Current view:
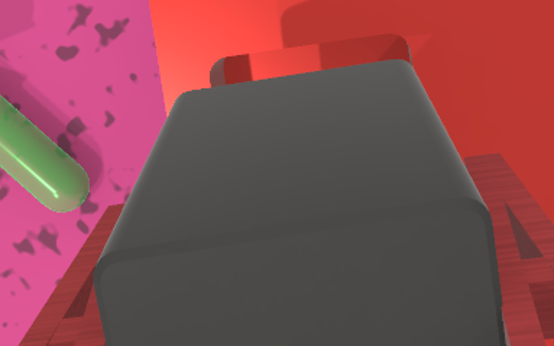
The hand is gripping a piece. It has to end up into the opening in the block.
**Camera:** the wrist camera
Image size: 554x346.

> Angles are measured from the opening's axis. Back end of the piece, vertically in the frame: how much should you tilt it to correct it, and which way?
7°, up
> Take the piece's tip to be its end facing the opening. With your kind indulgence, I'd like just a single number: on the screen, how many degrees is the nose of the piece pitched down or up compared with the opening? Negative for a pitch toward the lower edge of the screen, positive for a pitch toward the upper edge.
+7°
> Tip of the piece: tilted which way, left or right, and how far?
5° to the left
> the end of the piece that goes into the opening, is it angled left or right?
left
